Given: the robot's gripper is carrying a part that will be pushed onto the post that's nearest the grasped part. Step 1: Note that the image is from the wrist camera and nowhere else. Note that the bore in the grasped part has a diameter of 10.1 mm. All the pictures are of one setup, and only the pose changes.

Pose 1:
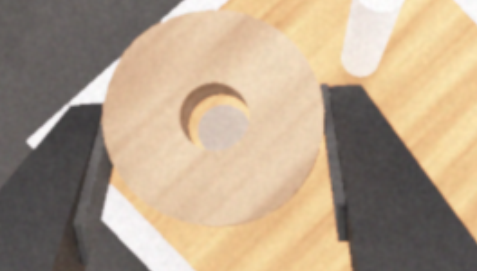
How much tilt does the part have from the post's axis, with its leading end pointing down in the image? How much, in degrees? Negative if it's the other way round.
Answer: 0
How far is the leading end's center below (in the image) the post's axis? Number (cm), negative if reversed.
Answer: 0.00
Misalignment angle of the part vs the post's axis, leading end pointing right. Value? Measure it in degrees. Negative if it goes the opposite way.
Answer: 0
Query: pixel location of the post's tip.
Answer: (224, 130)
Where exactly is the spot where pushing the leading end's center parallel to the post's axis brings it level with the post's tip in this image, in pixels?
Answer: (224, 130)
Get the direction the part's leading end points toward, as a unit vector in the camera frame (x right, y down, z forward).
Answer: [-0.12, 0.08, 0.99]

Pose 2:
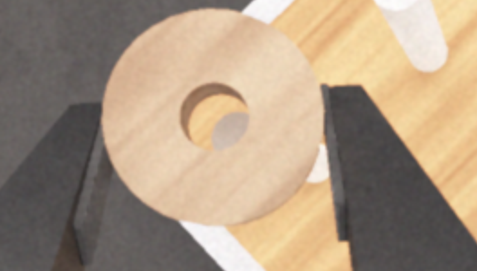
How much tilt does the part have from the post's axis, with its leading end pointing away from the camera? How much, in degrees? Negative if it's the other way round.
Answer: +11
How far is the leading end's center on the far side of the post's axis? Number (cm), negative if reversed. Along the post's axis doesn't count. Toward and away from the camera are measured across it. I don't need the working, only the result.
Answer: +0.20
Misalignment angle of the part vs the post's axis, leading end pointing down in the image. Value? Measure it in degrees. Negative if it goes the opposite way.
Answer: +5
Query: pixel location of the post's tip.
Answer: (237, 138)
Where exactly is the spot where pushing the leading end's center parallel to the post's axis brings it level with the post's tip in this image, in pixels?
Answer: (228, 128)
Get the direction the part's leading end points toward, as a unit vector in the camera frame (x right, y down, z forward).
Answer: [-0.12, 0.08, 0.99]

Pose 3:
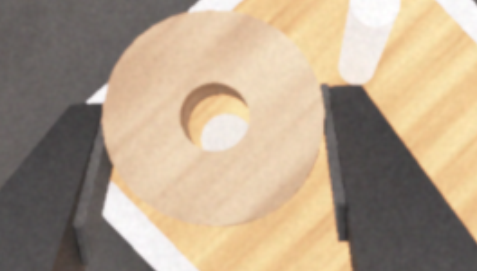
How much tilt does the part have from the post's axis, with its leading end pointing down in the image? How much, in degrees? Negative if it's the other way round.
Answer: 0
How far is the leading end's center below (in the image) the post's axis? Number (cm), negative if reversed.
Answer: -0.03
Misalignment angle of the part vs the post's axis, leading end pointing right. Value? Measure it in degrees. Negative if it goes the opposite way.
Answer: 0
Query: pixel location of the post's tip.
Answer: (227, 138)
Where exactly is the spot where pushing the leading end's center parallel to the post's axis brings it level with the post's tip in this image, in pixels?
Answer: (229, 137)
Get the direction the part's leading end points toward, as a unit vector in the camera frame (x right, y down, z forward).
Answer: [-0.12, 0.08, 0.99]

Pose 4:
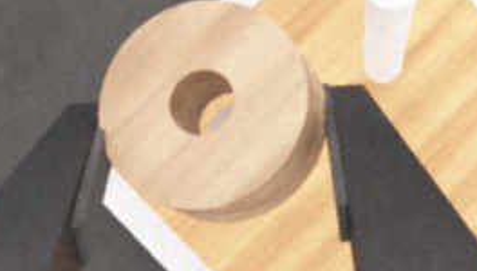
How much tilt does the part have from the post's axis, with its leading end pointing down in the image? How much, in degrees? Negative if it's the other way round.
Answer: +6
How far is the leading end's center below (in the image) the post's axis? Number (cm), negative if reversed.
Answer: 0.00
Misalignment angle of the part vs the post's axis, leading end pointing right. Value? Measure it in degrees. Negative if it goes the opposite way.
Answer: +12
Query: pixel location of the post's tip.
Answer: (235, 129)
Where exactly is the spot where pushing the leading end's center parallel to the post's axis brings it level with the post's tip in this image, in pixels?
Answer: (235, 129)
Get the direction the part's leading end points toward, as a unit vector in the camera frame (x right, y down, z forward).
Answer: [0.15, 0.21, 0.97]

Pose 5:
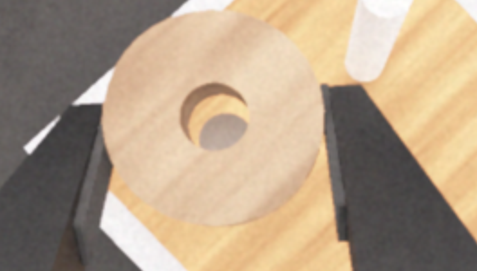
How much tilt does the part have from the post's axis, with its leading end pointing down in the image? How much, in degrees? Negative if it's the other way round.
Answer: 0
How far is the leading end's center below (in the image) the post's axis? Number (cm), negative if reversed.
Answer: -0.19
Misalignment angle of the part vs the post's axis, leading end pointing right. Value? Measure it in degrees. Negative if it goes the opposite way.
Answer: 0
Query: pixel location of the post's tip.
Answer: (226, 139)
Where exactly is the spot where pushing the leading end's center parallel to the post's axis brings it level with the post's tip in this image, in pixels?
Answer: (222, 127)
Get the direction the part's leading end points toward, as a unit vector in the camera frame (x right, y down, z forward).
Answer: [-0.12, 0.08, 0.99]

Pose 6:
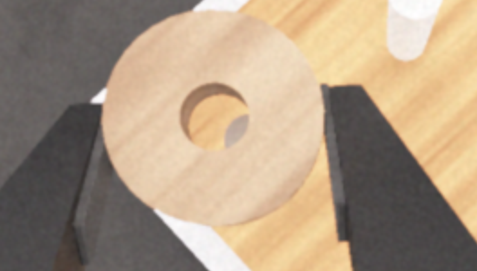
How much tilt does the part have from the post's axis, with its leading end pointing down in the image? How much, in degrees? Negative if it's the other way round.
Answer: +5
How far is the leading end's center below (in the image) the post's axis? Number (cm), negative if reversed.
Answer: -0.21
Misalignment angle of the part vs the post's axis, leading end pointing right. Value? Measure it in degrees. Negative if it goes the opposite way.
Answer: -4
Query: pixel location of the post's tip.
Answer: (251, 140)
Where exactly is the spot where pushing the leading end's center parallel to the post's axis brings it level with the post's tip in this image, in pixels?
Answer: (223, 127)
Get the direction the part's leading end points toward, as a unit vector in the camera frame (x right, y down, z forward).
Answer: [-0.12, 0.08, 0.99]

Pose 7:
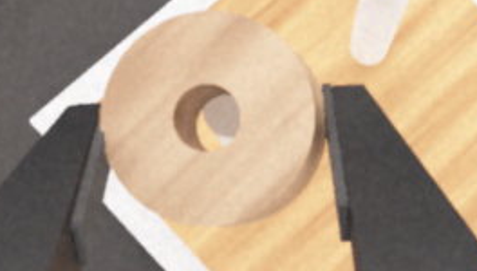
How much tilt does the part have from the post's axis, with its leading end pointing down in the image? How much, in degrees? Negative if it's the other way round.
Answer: -1
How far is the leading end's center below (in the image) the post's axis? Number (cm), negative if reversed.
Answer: +0.29
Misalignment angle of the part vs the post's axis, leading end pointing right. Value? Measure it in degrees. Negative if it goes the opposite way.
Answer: +10
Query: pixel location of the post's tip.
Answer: (230, 110)
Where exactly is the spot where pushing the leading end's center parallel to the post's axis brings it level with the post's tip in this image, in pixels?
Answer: (229, 128)
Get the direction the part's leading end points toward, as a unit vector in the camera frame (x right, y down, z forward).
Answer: [0.06, 0.06, 1.00]

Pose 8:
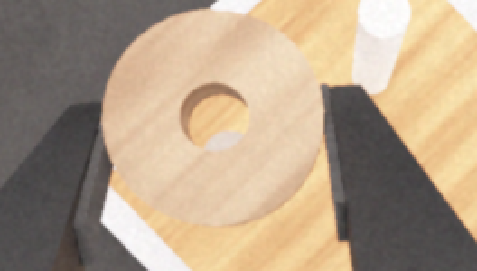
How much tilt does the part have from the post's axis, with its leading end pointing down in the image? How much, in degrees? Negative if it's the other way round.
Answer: 0
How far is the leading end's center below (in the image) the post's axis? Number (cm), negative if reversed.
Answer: -0.41
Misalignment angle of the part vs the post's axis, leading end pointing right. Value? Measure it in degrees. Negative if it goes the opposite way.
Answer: -2
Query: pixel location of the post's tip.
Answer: (229, 156)
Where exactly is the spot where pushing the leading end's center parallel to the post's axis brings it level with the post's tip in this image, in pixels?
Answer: (227, 132)
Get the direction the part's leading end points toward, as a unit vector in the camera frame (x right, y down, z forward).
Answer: [-0.12, 0.08, 0.99]
